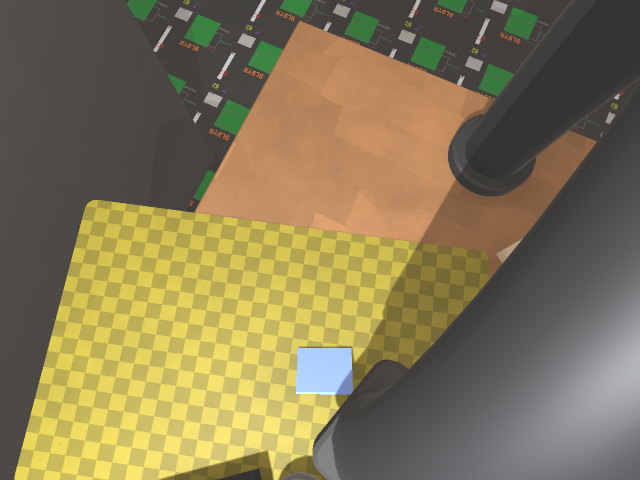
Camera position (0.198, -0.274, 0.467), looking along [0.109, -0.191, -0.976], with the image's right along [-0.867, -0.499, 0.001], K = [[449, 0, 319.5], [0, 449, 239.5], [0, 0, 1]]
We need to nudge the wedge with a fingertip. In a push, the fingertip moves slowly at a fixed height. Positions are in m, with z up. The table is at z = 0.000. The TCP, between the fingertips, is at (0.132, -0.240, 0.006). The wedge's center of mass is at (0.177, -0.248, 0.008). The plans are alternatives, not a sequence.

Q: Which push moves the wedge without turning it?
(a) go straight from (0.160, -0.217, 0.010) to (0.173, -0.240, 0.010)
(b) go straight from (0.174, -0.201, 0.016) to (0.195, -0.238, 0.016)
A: (a)

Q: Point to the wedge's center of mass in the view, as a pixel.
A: (324, 375)
